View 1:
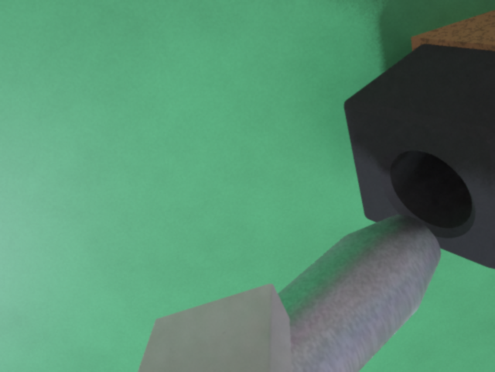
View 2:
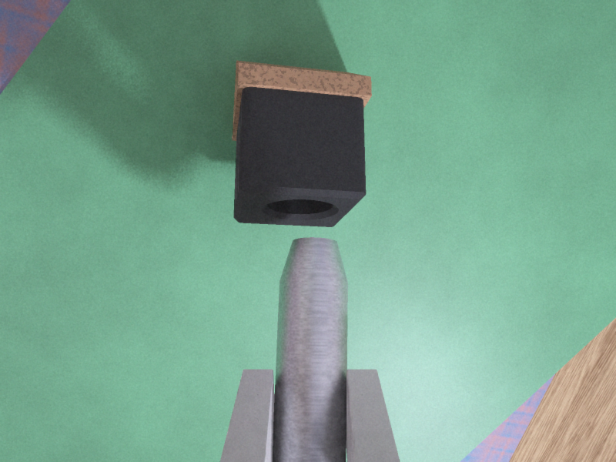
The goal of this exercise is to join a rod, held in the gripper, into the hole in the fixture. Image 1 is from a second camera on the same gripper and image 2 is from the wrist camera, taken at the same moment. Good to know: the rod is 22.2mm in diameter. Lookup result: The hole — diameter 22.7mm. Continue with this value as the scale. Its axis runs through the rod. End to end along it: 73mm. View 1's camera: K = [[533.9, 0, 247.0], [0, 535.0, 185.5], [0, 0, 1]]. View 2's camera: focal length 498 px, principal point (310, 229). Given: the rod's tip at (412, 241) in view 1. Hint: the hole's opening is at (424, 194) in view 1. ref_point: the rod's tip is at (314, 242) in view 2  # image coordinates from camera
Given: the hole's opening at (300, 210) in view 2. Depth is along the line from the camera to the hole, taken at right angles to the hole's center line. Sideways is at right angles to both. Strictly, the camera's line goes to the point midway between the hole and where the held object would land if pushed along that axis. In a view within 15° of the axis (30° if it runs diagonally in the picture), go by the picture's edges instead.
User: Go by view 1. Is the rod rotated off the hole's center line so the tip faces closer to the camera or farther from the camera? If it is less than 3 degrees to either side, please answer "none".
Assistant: none
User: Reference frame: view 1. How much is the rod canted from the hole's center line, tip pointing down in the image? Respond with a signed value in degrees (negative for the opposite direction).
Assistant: 1
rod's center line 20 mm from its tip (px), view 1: (358, 292)
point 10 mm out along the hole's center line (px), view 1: (400, 217)
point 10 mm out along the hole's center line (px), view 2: (300, 239)
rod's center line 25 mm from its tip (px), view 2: (312, 319)
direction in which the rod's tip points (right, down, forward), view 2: [0.03, -0.97, 0.23]
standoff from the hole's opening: 12 mm
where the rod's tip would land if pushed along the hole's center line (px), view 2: (314, 208)
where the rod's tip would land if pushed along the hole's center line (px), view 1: (440, 212)
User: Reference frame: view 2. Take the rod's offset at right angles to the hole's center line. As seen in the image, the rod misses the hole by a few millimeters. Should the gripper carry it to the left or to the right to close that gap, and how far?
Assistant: To the left, 5 mm
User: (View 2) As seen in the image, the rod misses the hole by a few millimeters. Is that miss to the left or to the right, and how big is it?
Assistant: To the right, 5 mm
